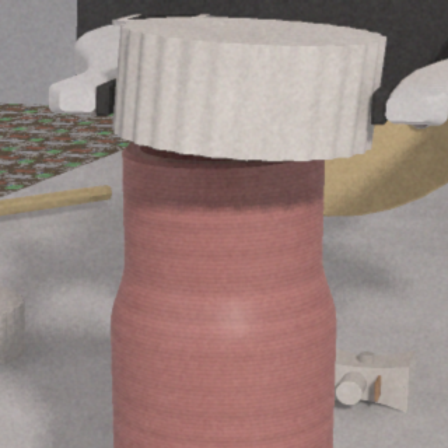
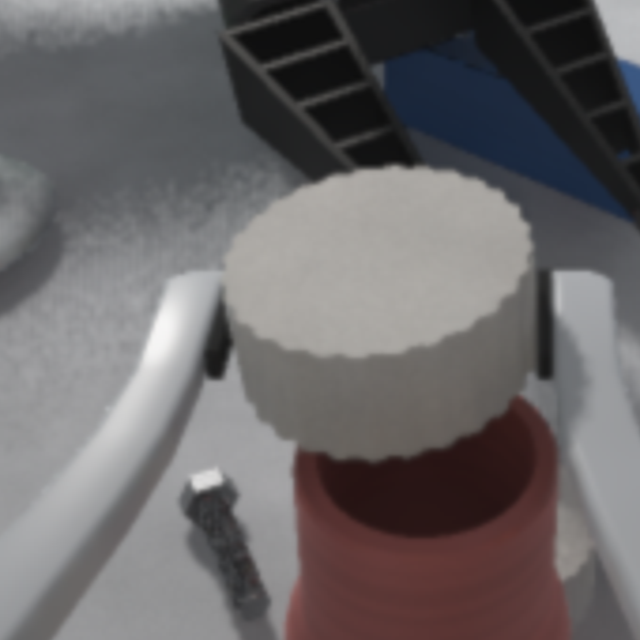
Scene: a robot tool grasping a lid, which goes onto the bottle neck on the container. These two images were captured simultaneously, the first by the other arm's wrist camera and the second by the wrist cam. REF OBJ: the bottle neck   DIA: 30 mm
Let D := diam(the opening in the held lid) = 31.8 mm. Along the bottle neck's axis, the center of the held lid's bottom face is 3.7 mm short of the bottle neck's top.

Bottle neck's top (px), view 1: (222, 144)
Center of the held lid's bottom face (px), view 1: (240, 136)
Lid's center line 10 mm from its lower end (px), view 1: (247, 64)
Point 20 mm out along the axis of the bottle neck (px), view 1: (222, 8)
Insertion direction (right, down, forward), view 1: [0.07, 0.94, 0.33]
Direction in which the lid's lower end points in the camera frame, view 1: [-0.03, 0.94, 0.34]
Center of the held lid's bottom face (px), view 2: (391, 349)
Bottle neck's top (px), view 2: (427, 453)
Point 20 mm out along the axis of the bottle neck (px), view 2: (426, 310)
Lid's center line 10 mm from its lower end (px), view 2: (381, 283)
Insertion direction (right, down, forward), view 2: [-0.03, 0.88, 0.47]
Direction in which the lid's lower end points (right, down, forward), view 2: [0.06, 0.87, 0.49]
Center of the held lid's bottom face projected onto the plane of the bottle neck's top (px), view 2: (391, 373)
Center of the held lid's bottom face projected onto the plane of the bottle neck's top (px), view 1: (239, 162)

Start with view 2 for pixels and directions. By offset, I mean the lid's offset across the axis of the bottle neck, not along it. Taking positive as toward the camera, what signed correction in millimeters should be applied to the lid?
+13.6 mm

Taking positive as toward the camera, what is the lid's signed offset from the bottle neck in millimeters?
-13.6 mm

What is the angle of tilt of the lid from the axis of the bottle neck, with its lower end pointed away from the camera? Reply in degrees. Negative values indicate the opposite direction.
1.2

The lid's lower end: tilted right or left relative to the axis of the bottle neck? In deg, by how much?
5.3° right

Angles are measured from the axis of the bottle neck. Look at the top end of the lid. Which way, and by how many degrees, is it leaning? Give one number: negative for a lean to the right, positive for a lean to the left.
+5.3°

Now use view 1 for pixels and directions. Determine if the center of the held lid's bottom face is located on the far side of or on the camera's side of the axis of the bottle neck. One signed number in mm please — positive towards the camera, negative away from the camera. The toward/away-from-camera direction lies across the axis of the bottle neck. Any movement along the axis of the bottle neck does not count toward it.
13.9

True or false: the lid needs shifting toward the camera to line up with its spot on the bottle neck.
False
